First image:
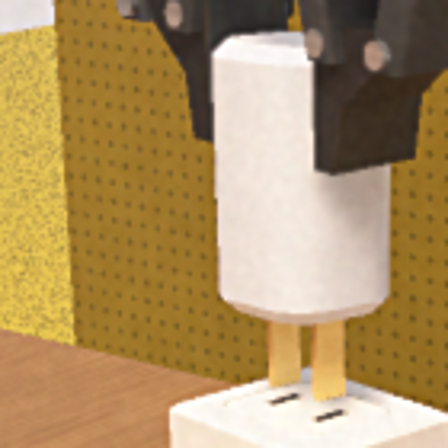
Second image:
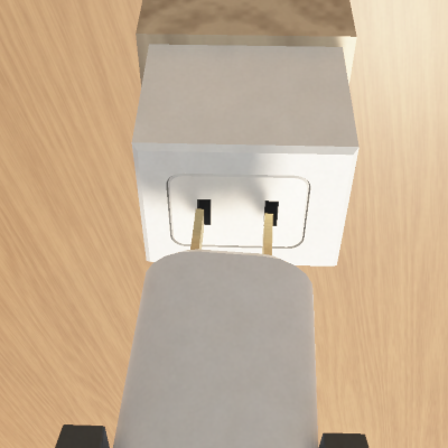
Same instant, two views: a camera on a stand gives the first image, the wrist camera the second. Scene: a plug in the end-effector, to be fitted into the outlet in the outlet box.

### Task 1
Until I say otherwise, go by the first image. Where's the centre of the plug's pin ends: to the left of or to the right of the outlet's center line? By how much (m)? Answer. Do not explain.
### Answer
right, 0.0001 m
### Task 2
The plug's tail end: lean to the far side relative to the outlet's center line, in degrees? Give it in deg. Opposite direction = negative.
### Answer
3
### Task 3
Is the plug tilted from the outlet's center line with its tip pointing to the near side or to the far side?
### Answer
near side
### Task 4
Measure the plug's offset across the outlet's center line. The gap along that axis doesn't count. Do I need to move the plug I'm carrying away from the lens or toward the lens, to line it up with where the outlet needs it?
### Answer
I need to move it toward the lens.
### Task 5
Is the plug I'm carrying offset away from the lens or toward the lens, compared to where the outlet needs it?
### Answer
It's offset away from the lens.
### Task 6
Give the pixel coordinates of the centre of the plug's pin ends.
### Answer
[306, 392]
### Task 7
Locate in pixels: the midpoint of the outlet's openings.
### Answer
[306, 407]
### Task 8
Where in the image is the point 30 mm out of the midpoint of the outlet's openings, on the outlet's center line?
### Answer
[303, 247]
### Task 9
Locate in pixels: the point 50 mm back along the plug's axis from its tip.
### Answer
[300, 117]
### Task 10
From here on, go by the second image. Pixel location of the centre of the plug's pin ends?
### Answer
[233, 221]
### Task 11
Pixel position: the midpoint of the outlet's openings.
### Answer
[237, 213]
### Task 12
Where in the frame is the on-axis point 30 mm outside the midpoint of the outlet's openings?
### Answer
[235, 356]
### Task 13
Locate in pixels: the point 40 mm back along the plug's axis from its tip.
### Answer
[217, 428]
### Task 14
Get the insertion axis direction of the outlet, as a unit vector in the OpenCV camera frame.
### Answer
[0.04, -0.69, 0.72]
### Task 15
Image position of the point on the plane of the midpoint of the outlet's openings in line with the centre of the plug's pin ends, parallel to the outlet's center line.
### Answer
[234, 210]
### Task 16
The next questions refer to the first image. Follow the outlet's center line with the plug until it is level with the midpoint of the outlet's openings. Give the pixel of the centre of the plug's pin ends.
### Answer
[307, 405]
